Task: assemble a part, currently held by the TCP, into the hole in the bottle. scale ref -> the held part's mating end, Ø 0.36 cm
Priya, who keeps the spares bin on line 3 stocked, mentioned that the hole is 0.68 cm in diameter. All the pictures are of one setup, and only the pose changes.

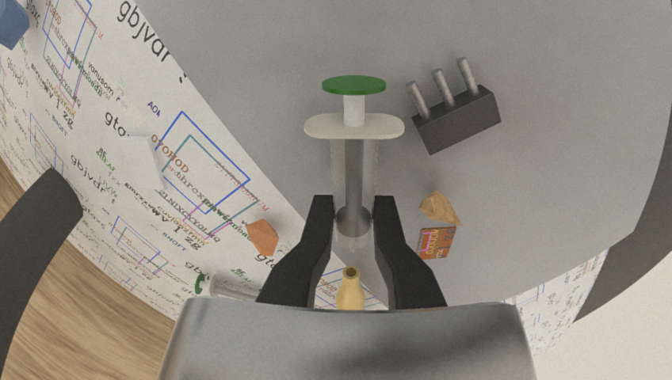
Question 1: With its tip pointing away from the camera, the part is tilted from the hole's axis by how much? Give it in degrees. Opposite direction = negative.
0

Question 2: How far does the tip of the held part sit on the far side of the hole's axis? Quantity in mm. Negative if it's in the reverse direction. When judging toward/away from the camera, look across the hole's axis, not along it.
-3.0

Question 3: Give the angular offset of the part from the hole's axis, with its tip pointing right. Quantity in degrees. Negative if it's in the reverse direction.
0

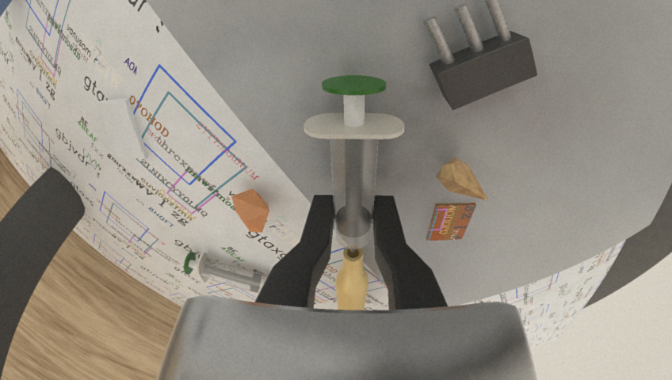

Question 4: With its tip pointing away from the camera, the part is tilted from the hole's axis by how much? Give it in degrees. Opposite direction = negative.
-5

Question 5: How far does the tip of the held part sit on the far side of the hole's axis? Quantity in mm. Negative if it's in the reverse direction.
1.6

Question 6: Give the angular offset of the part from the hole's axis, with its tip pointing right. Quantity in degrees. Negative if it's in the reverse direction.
0

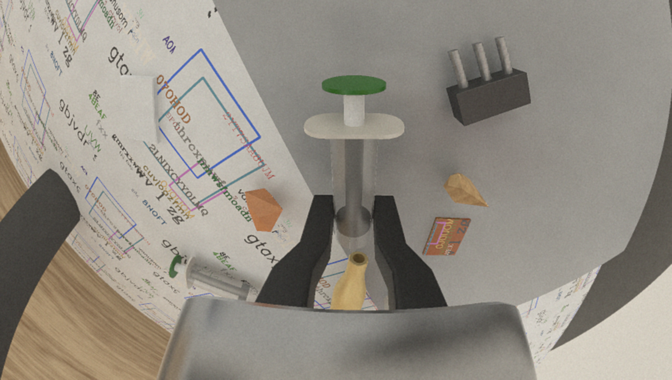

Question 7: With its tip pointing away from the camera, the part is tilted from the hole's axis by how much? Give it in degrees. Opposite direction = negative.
6

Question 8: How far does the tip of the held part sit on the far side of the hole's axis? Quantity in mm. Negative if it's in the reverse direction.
0.0

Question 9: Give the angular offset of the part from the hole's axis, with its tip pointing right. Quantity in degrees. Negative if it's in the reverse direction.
7

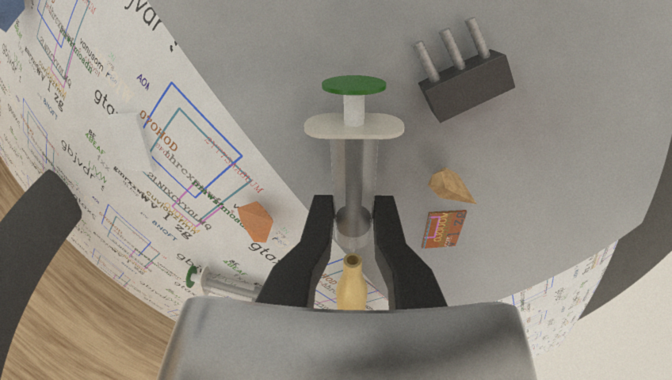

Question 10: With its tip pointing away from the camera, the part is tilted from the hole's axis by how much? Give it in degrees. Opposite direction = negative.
0

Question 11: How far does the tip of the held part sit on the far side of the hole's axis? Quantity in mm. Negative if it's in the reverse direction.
0.0

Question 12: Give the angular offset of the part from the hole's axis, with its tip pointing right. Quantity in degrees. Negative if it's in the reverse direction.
0

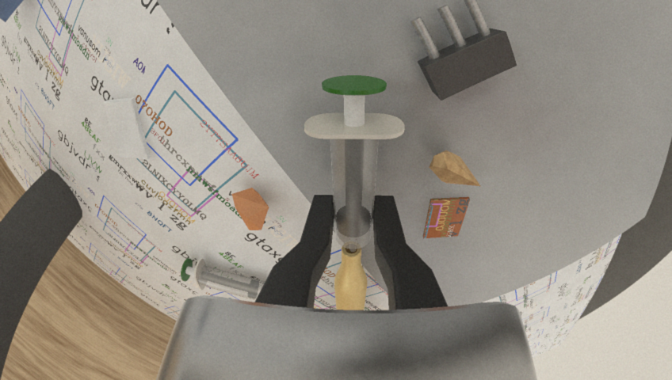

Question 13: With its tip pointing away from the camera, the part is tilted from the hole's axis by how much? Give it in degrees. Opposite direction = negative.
0

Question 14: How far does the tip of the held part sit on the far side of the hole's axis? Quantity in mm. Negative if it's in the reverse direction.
-1.0

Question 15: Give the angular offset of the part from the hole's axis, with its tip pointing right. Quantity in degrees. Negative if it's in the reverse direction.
0

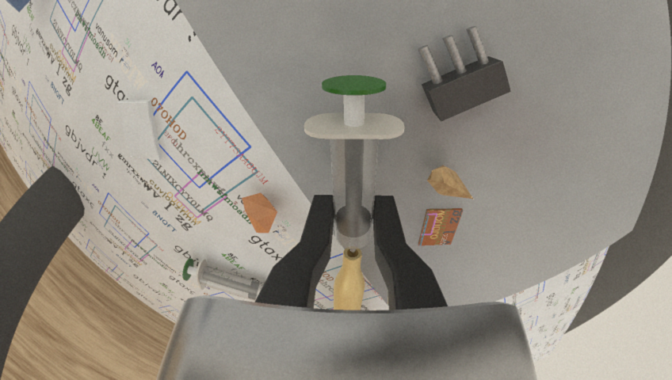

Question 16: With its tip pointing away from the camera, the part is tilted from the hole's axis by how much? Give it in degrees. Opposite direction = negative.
2

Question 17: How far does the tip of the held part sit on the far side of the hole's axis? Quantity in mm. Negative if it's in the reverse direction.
-6.0

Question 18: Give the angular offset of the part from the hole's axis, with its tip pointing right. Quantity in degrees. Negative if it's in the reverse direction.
2

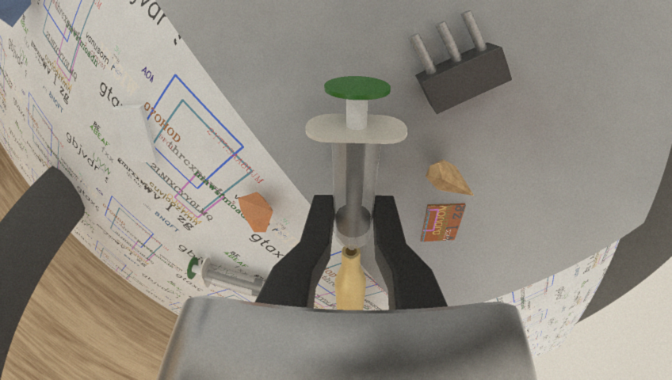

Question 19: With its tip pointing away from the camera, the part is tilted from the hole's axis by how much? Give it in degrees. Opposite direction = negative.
2

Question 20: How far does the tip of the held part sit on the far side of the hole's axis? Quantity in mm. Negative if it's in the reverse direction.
-3.1

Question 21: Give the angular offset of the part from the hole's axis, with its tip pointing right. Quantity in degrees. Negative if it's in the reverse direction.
-1

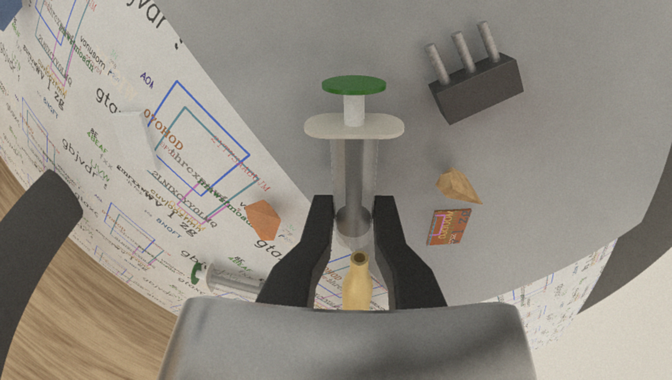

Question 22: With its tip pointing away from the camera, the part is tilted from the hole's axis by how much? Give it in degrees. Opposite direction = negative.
-2

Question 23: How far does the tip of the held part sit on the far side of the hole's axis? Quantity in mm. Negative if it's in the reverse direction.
-2.1

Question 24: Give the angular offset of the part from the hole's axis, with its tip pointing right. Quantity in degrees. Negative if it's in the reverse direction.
0
